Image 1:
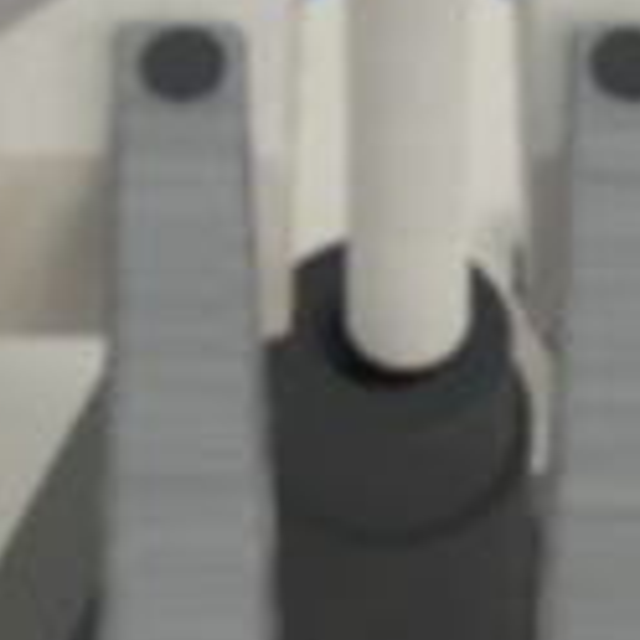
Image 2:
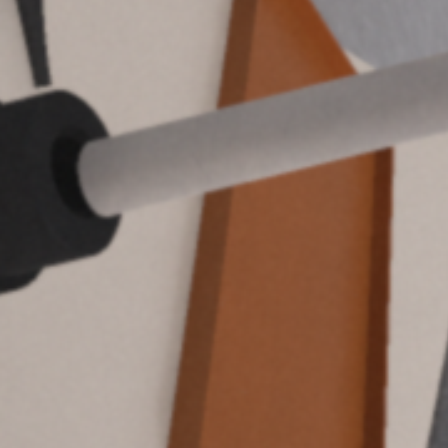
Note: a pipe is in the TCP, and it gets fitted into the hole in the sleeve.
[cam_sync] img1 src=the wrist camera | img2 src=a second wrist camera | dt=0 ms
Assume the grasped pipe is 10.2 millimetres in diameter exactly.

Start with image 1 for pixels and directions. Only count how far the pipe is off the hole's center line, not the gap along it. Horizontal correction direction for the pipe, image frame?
left
